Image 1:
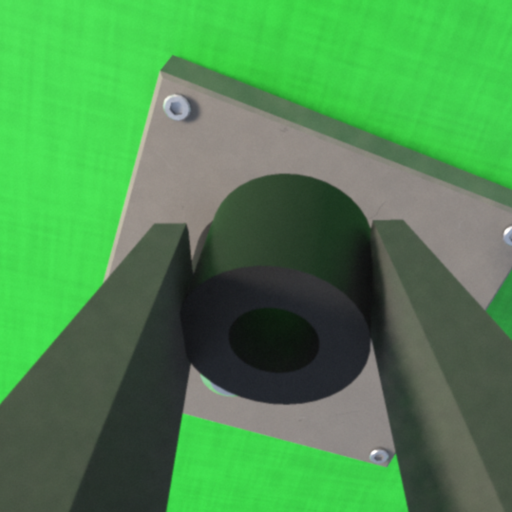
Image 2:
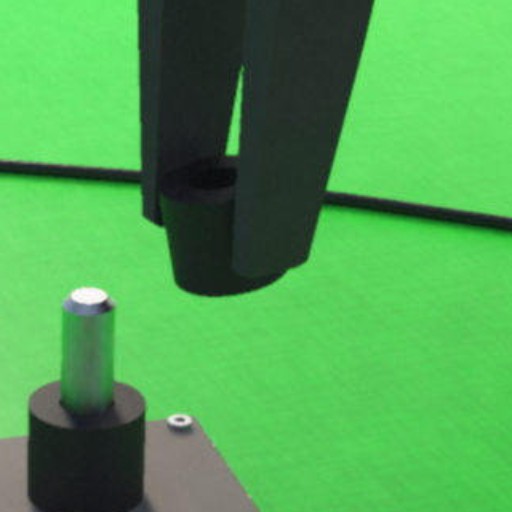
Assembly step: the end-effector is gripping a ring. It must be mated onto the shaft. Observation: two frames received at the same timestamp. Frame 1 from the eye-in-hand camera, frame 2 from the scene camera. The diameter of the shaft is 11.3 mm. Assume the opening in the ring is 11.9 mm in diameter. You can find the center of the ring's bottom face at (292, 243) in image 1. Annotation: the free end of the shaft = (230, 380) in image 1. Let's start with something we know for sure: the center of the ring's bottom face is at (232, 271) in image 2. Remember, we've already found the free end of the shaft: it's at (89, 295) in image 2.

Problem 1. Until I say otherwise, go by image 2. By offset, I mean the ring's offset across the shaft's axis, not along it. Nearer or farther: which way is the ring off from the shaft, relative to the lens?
Farther
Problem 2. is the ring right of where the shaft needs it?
yes
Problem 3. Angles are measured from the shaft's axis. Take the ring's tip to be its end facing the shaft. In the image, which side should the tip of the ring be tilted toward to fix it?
Left
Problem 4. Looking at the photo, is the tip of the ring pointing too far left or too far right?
It's pointing too far right.
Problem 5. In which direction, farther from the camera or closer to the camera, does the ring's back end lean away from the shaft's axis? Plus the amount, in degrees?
closer, 1°
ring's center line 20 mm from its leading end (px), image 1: (275, 332)
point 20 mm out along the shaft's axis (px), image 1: (217, 463)
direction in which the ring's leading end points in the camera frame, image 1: [0.06, -0.64, 0.76]
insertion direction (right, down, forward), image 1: [-0.05, -0.52, 0.85]
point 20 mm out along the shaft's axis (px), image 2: (90, 207)
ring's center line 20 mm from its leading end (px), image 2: (218, 186)
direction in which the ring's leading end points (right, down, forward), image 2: [0.14, 0.92, 0.36]
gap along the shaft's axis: 2.3 mm
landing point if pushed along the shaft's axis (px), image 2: (231, 281)
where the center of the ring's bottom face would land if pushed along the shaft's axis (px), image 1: (292, 236)
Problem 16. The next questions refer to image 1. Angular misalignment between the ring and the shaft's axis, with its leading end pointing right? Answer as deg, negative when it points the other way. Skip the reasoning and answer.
5
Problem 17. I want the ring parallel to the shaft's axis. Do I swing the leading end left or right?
left
